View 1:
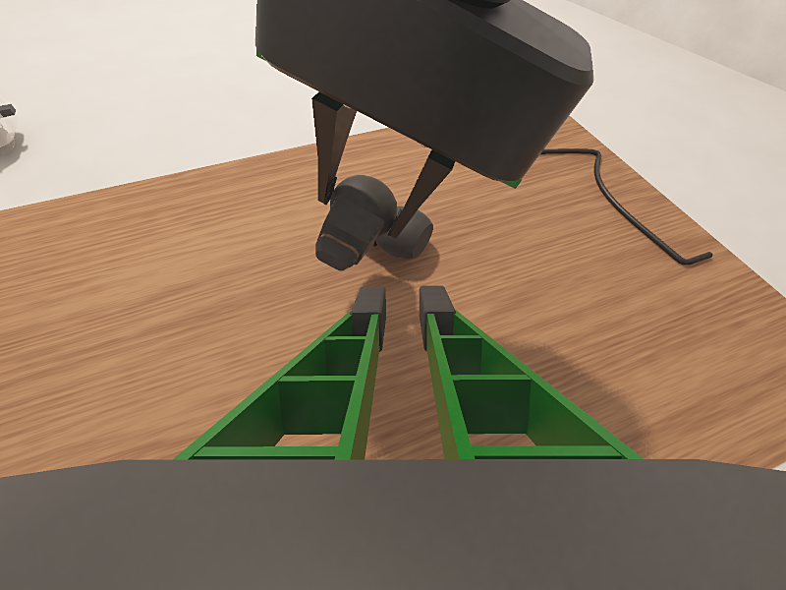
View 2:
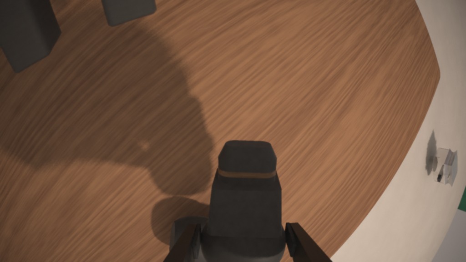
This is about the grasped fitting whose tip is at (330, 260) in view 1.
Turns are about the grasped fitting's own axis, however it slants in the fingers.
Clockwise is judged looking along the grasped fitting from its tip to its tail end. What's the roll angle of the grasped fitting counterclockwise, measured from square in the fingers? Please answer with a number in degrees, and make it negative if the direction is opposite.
-3
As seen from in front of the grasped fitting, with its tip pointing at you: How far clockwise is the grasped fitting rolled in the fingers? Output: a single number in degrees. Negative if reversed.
+3
